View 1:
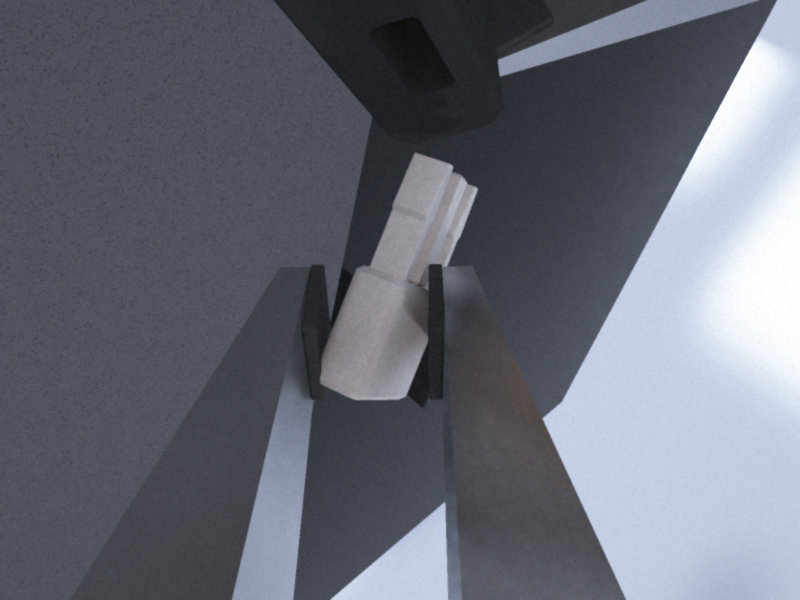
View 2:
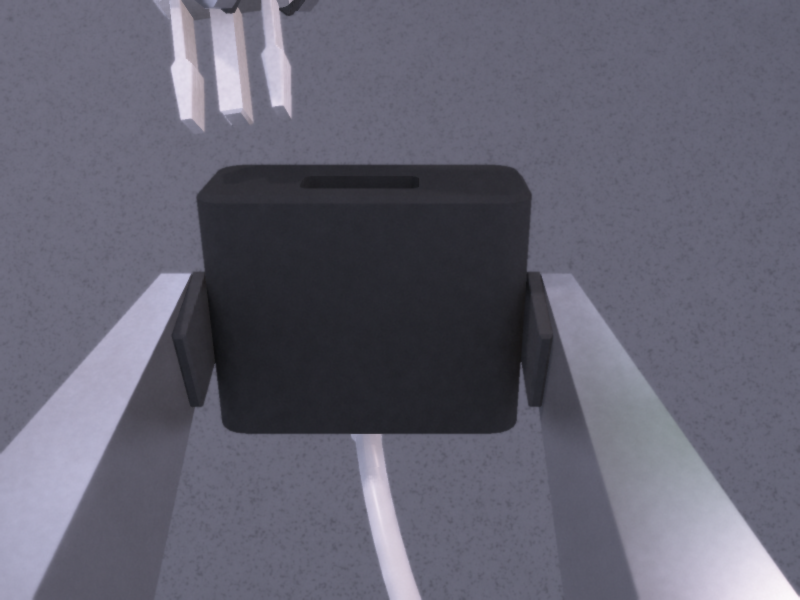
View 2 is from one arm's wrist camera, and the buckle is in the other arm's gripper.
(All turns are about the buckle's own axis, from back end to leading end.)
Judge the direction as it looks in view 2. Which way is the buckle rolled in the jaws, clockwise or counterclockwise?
clockwise
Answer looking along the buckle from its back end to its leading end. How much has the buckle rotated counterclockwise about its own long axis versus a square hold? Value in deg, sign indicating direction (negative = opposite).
22
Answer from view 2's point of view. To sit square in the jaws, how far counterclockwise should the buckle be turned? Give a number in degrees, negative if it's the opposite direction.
22
